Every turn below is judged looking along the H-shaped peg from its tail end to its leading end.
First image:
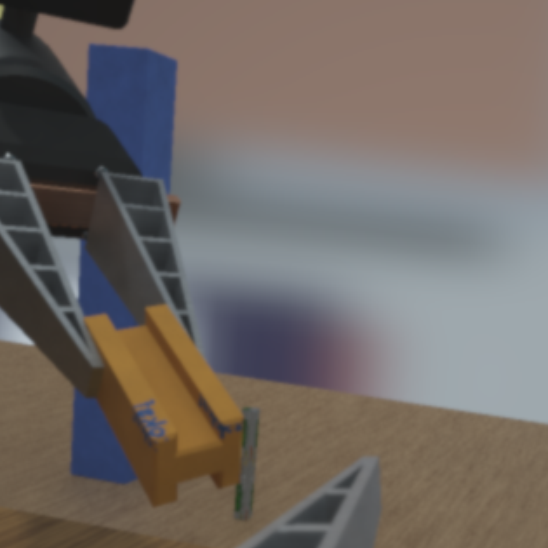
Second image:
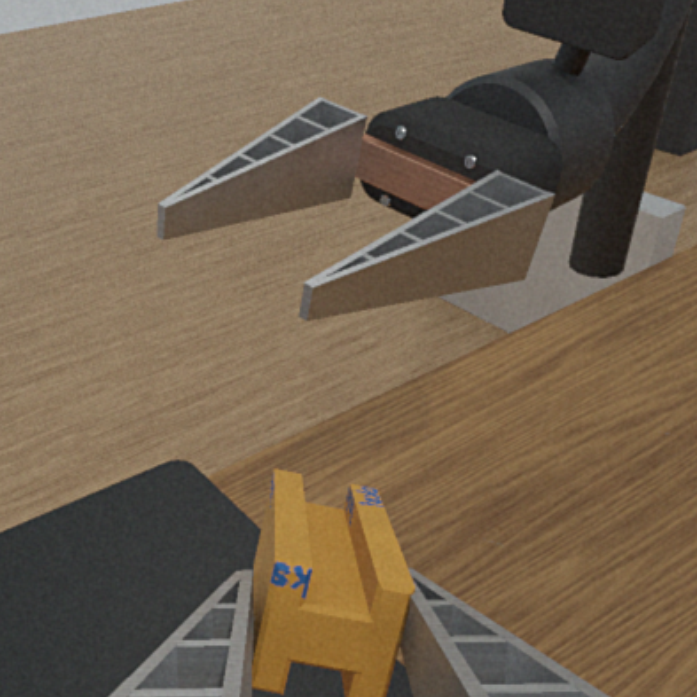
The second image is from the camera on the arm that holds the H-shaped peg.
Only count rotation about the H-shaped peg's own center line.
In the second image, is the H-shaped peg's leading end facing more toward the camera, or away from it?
Away

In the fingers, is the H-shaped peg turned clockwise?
Yes
